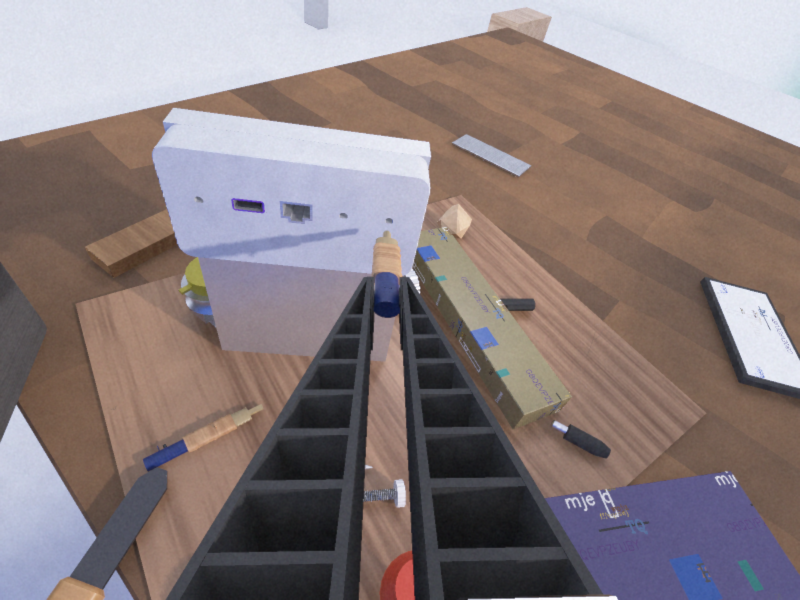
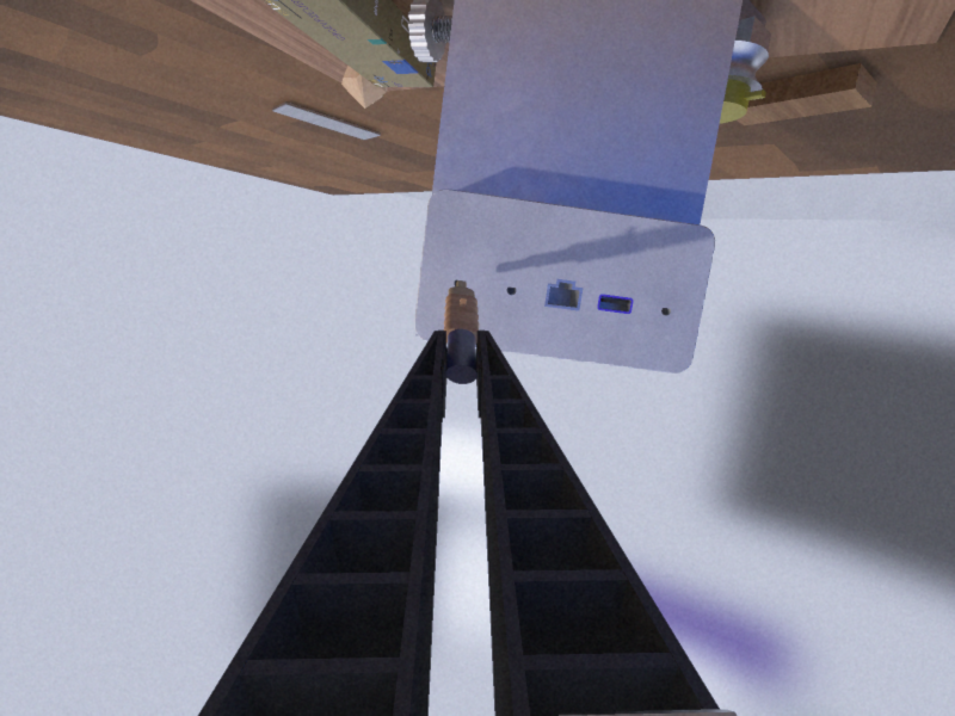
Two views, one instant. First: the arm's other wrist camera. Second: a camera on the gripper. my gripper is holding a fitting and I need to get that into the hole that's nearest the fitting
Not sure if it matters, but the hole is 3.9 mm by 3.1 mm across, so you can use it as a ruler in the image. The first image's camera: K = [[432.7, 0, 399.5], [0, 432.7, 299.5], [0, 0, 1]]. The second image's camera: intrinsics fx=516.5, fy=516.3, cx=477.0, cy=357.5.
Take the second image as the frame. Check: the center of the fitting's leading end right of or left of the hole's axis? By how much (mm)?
right, 1.0 mm
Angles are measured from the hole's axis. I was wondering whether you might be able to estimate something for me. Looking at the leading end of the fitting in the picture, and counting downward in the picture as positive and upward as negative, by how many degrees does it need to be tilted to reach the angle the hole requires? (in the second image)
+20°
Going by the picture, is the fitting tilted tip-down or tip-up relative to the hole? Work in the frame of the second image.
tip-up
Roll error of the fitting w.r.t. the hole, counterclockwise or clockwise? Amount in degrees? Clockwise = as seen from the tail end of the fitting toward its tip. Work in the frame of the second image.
Hard to tell from this view: probably between 22° clockwise and 8° counterclockwise. I'd look again from closer, or from another side.
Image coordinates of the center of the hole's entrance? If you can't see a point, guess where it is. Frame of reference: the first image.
(389, 221)
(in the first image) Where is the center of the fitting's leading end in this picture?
(386, 234)
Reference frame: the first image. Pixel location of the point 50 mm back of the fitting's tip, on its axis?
(386, 283)
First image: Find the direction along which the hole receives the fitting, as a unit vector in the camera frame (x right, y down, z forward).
[-0.02, -0.74, 0.67]
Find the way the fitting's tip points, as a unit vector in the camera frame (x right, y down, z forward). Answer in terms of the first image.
[-0.03, -0.47, 0.88]
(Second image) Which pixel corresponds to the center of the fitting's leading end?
(461, 283)
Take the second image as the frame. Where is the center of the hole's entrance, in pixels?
(458, 283)
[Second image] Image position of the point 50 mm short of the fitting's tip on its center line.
(461, 342)
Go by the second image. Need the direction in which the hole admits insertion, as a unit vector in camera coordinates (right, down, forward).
[-0.03, -0.15, 0.99]
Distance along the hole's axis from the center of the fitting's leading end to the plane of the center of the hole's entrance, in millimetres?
9.2 mm
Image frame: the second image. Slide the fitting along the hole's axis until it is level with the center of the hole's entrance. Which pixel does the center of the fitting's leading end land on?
(461, 283)
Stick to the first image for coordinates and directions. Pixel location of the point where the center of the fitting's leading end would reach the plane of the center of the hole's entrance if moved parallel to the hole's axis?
(386, 221)
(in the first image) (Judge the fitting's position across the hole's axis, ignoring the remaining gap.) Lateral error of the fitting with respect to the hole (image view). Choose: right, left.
Left
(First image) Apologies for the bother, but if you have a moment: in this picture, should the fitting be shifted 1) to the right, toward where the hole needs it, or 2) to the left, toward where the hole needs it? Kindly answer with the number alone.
1
